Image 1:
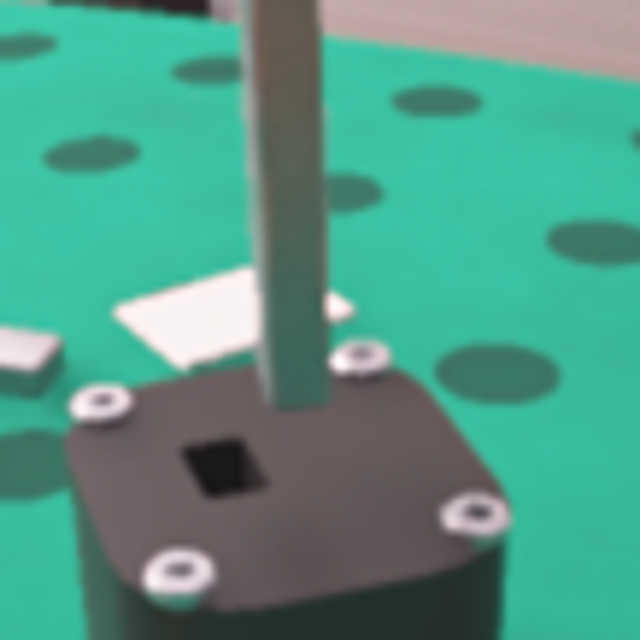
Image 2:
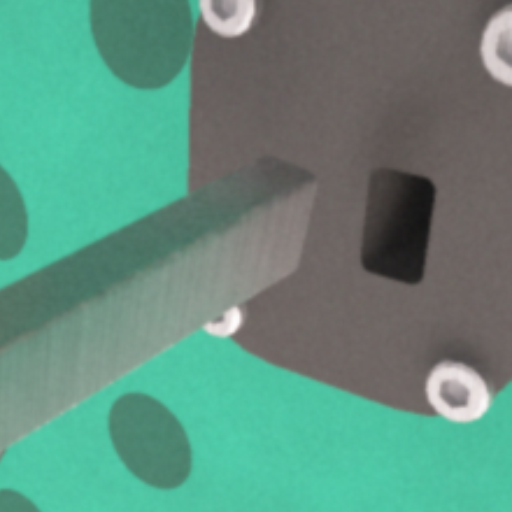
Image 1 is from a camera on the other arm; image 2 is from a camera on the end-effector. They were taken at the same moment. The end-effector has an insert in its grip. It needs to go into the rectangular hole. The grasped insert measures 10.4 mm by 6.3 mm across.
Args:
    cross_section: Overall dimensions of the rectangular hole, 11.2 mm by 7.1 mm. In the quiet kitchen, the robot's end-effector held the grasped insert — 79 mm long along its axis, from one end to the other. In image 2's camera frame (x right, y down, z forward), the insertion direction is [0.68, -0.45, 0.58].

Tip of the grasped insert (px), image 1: (294, 387)
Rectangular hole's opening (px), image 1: (223, 467)
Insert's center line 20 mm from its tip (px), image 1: (287, 204)
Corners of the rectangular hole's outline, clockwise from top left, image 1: (176, 446), (241, 435), (272, 488), (204, 501)
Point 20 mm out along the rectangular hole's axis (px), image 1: (214, 293)
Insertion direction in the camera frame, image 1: [0.09, 0.80, 0.59]
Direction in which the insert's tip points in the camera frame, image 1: [0.09, 0.80, 0.59]
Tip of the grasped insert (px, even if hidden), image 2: (283, 211)
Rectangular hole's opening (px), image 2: (396, 226)
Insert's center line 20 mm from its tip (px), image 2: (152, 285)
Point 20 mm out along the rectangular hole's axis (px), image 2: (282, 299)
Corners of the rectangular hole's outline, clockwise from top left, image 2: (370, 164), (437, 179), (421, 288), (358, 269)
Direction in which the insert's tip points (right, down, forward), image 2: [0.68, -0.45, 0.58]
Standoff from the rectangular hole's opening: 9.8 mm
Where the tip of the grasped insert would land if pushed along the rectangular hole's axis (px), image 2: (338, 180)
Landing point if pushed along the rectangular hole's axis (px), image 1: (296, 471)
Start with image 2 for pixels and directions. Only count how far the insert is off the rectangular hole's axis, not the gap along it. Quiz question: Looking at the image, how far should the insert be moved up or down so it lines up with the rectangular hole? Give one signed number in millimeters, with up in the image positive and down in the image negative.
-6.9 mm
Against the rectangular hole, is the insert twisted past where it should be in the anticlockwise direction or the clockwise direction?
clockwise
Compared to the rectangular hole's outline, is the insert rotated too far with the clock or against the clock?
with
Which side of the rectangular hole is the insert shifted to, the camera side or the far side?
The far side, 3.2 mm.
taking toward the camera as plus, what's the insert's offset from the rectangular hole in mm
-3.2 mm
